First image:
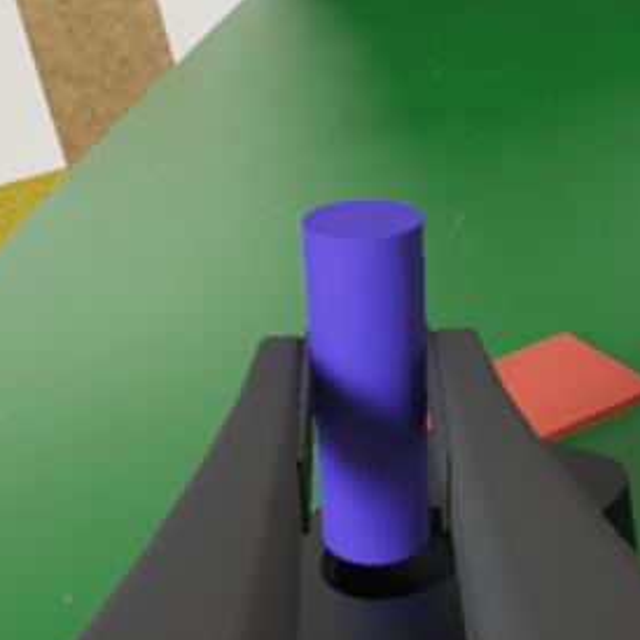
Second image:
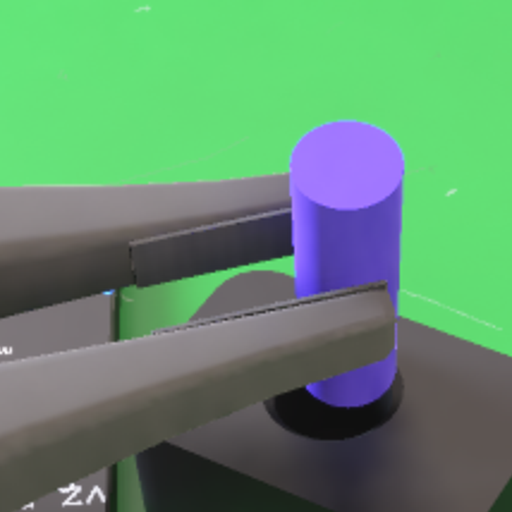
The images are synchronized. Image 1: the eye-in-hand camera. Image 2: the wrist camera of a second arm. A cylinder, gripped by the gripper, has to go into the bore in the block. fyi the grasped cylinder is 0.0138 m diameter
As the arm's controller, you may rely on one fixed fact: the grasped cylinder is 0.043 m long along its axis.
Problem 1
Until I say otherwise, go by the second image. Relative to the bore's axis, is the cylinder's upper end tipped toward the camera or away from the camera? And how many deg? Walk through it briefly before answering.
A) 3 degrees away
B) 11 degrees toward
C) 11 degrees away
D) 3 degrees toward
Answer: Tip at (347, 366)
30 mm back along its center line: (347, 233)
If it were straight, that would be at (341, 201)
The difference has a component of 28.4 px toward the camera
At about 5.12 px/mm, that's 28.4 / 5.12 = 5.5 mm
Its upper end leans asin(5.5 / 30) = 11° that way, so its tip points away from the camera
Final answer: B
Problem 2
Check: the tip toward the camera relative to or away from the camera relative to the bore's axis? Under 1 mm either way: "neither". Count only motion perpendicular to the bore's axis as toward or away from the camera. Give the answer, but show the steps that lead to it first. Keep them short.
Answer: The second image: tip at (347, 366), bore at (332, 388)
The first image: tip at (376, 532), bore at (396, 550)
Let g be the gap along the axis, d the offset away from the second image's camera, and s the offset to the right in the second image
s ≈ 2.3 mm
In the second image it looks 3.0 mm out along the axis: 0.7 g + 0.72 d = 3.0
In the first image it looks -1.9 mm across the axis (right is positive): -0.94 d + 0.33 s = -1.9
Solving: g = 1.4 mm, d = 2.8 mm
Final answer: away
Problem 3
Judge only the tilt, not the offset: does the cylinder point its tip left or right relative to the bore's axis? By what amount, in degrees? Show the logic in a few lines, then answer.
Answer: Tip at (347, 366)
30 mm back along its center line: (347, 233)
If it were straight, that would be at (341, 201)
The difference has a component of 4.6 px right
At about 7.78 px/mm, that's 4.6 / 7.78 = 0.6 mm
Its upper end leans asin(0.6 / 30) = 1° that way, so its tip points left
Final answer: left, 1 degree
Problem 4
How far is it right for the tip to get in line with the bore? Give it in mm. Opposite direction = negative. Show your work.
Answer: Tip at (347, 366), bore at (332, 388)
Gap along the axis ≈ 1.4 mm
Pushed straight in, it lands at (347, 373)
Its miss has a component of 16.0 px right
Scale that way ≈ 6.97 px/mm
Offset = 16.0 / 6.97 = 2.3 mm
Final answer: -2.3
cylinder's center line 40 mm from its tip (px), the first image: (363, 242)
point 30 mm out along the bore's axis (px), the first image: (341, 343)
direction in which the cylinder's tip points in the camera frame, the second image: [0.00, 0.46, 0.89]
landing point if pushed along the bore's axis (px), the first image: (379, 541)
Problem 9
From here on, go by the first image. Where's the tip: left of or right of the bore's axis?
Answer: left
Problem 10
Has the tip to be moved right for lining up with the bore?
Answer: yes
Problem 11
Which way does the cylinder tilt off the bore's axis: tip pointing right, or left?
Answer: left
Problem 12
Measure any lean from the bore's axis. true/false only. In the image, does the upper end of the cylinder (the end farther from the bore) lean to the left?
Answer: false
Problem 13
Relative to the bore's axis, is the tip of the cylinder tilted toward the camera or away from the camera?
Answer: away
